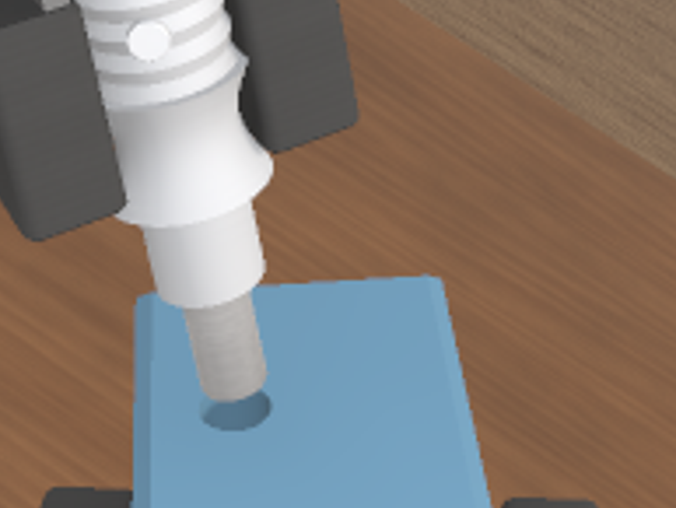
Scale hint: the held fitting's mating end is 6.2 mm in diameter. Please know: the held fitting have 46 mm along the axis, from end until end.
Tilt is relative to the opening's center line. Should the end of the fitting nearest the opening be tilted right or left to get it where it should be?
left
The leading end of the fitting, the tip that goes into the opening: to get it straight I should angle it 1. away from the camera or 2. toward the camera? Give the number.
1
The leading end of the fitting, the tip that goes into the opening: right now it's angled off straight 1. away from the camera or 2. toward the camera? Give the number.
2
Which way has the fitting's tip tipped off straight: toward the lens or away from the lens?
Toward the lens, by 3°.
